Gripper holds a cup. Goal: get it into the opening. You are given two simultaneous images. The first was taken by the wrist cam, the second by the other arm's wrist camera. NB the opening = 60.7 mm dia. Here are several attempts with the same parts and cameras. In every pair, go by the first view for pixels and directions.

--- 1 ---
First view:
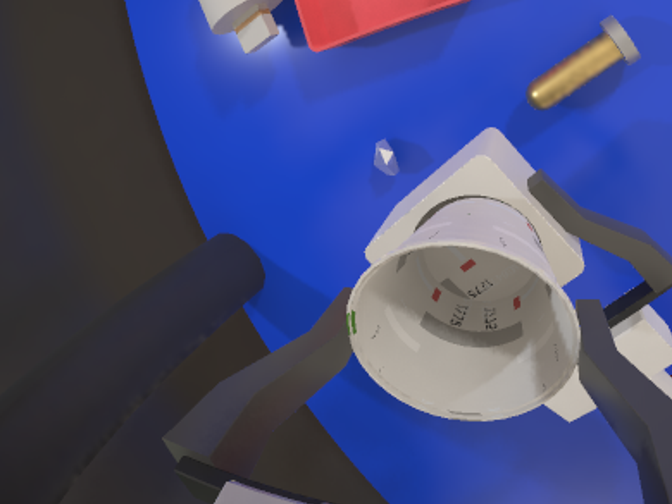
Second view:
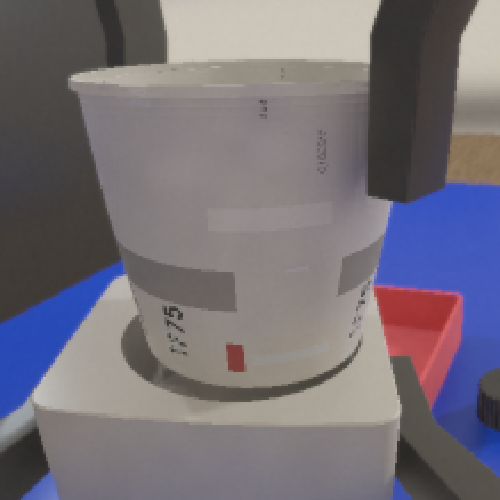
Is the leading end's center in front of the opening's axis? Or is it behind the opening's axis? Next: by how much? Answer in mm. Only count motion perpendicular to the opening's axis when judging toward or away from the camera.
3 mm in front

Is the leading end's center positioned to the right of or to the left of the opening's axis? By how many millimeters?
1 mm right
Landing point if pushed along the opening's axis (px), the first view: [480, 252]

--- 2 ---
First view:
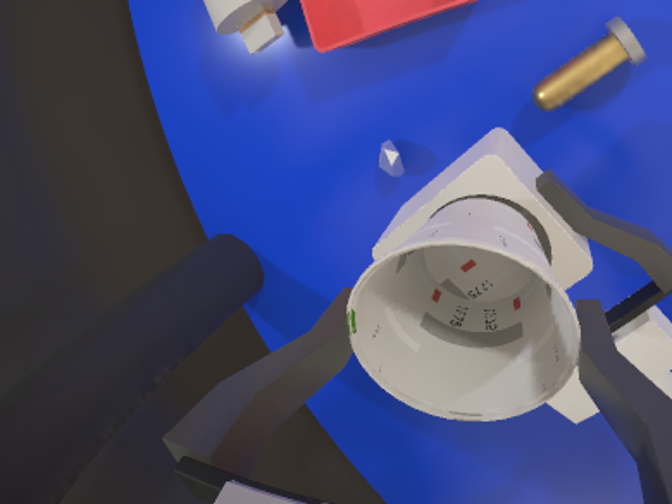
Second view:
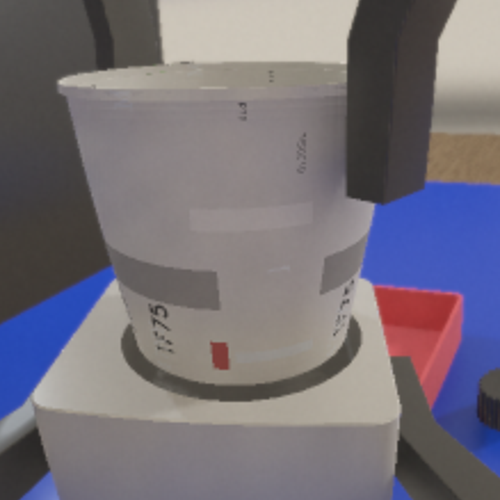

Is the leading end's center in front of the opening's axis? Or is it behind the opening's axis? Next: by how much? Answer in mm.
1 mm in front

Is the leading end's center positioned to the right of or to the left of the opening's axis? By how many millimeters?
2 mm left
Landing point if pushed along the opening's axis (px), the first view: [480, 253]
